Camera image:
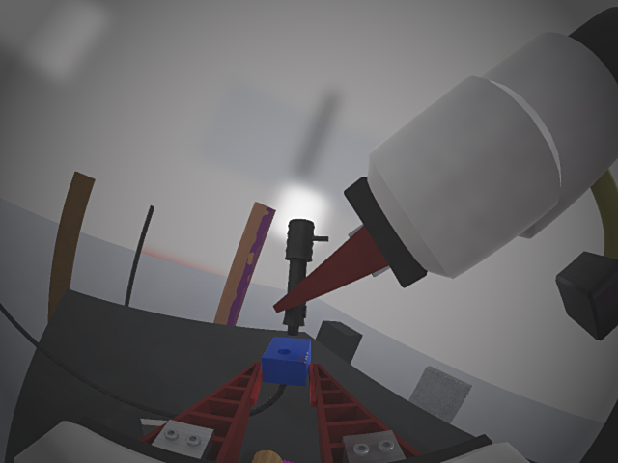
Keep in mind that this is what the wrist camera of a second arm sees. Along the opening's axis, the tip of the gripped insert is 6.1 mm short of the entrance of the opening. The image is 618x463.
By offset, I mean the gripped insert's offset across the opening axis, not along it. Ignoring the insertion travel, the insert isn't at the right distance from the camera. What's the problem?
It's too far from the camera.
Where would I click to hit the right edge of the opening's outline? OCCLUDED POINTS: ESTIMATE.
(290, 351)
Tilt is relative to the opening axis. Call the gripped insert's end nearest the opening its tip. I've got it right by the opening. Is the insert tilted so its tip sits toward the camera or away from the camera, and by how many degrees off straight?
Tip toward the camera, 14°
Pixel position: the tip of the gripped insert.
(292, 334)
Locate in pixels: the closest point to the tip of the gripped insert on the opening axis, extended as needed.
(284, 341)
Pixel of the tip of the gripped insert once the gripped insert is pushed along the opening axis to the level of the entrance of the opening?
(292, 344)
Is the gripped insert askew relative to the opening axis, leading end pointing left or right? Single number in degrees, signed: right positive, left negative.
-4
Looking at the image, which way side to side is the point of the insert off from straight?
Left
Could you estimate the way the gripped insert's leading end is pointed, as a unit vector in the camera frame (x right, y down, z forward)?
[-0.07, 0.96, -0.27]
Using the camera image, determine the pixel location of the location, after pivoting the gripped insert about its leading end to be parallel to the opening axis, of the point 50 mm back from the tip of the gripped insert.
(293, 248)
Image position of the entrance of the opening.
(284, 351)
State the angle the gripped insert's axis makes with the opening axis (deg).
15°
